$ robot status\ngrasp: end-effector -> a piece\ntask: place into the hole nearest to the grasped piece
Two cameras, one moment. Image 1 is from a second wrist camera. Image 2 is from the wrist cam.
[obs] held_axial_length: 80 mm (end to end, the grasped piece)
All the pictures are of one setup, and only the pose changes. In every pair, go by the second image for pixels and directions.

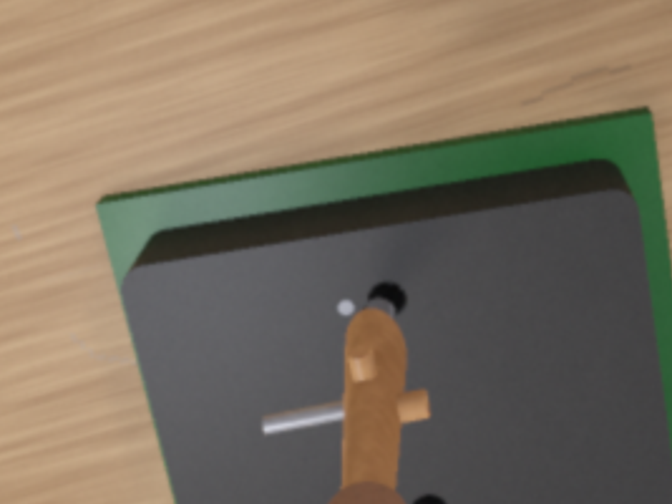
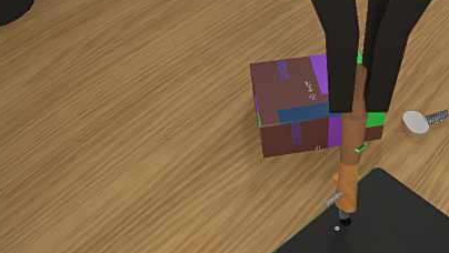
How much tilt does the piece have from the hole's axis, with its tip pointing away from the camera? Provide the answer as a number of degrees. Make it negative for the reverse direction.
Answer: -3
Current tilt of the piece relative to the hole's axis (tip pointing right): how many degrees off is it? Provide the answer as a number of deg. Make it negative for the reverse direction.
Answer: 0
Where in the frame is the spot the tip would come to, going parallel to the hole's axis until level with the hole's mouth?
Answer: [343, 221]
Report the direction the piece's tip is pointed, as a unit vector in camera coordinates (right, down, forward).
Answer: [-0.01, 0.78, 0.62]

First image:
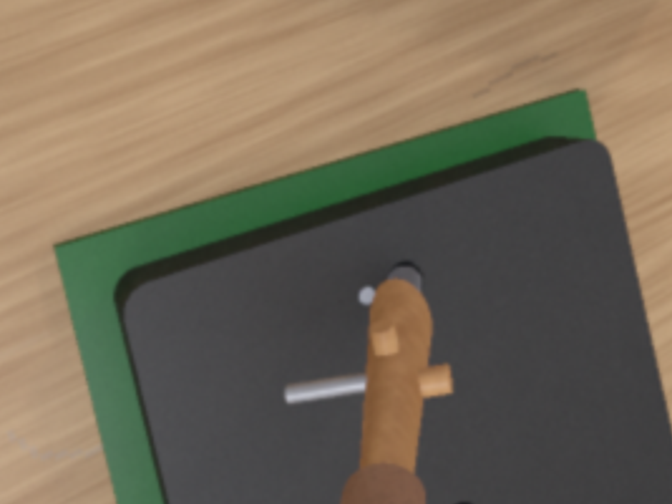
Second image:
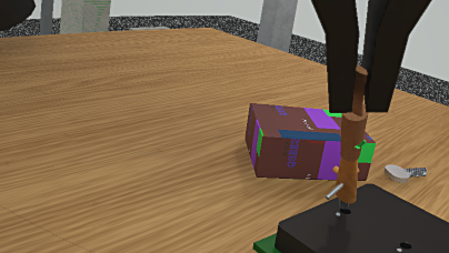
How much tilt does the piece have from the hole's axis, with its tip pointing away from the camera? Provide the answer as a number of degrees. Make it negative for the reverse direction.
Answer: +30
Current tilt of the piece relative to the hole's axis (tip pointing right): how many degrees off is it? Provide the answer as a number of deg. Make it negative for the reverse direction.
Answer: +3
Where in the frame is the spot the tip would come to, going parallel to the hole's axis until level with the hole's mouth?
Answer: [342, 210]
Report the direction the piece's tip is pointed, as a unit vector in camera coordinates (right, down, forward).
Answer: [-0.01, 0.73, 0.68]

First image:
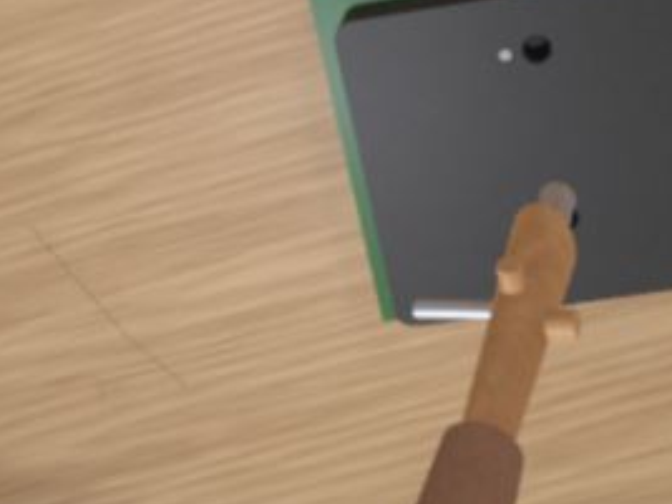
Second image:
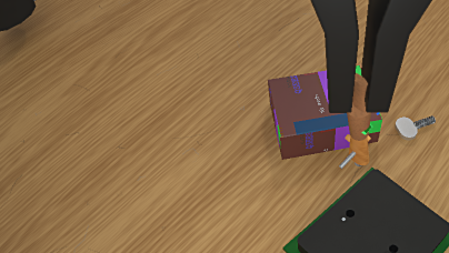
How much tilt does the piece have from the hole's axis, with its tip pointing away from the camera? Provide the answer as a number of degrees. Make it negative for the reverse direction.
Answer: +16
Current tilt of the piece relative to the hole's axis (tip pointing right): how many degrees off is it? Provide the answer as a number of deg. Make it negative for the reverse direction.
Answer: +3
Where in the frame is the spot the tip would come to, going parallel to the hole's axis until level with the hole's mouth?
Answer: [350, 213]
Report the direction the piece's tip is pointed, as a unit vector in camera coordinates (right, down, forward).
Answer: [0.09, 0.49, 0.87]

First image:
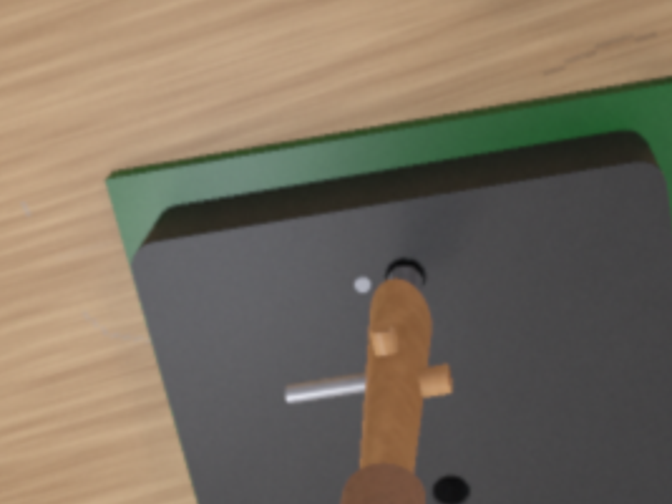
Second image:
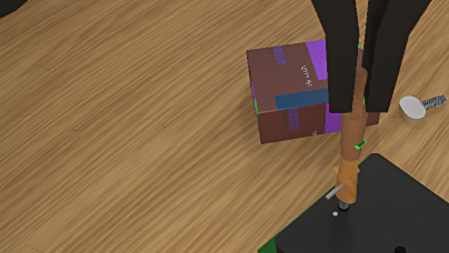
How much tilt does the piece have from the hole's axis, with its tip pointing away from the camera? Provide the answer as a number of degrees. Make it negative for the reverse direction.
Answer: 0
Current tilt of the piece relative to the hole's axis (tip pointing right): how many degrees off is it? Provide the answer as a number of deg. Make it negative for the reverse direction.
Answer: 0
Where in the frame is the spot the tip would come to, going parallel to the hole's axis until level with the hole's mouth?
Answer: [343, 206]
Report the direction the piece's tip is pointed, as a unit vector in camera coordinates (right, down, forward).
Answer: [-0.01, 0.73, 0.68]
